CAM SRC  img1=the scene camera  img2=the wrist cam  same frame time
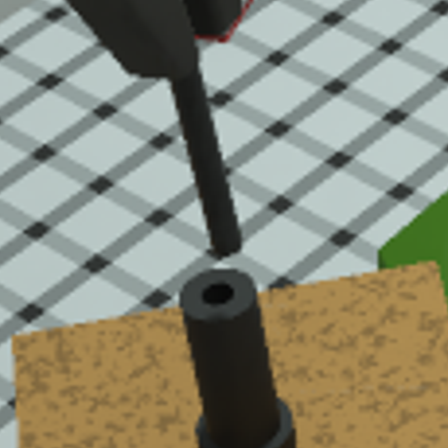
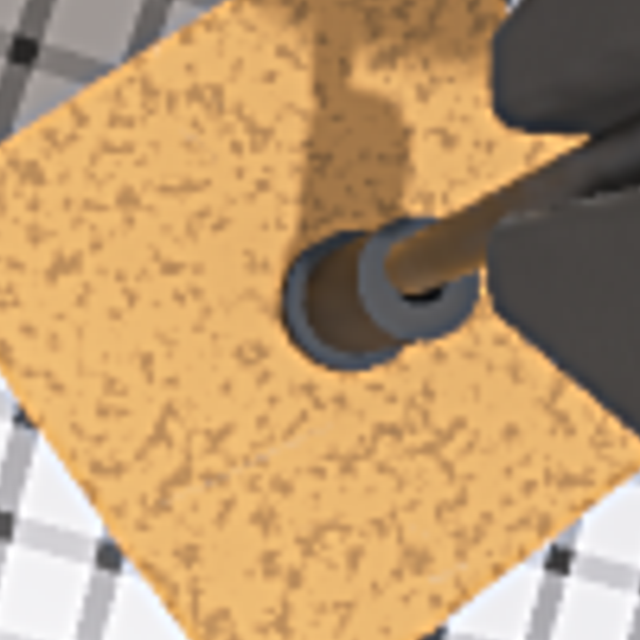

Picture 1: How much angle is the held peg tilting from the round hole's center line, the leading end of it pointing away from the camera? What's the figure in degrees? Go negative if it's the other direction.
+1
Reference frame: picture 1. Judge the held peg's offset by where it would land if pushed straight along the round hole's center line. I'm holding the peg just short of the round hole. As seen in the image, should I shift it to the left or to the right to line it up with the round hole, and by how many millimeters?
To the left, 3.1 mm
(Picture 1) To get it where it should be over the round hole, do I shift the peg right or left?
left
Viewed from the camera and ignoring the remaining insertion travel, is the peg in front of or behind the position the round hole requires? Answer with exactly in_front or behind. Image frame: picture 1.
in_front
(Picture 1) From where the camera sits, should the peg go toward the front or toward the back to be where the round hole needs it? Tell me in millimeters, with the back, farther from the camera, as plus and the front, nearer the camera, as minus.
+2.2 mm
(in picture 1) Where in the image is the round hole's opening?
(217, 294)
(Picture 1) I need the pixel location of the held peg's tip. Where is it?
(227, 245)
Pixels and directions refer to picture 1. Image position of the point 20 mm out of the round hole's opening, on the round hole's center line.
(199, 202)
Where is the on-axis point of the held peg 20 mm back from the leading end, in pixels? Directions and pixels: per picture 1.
(204, 152)
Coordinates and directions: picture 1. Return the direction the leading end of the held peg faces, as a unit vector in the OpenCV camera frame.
[0.08, 0.72, 0.69]
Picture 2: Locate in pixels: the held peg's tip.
(412, 266)
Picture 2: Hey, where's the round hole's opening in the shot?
(420, 277)
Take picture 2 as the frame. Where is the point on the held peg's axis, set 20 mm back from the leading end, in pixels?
(480, 234)
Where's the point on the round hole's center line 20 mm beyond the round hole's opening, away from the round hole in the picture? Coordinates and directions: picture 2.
(478, 258)
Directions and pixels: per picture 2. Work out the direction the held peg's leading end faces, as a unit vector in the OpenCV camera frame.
[-0.35, 0.05, 0.93]
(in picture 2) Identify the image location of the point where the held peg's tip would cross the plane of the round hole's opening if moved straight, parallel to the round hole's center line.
(382, 277)
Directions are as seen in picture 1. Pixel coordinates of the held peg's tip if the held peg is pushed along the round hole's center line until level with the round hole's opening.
(238, 299)
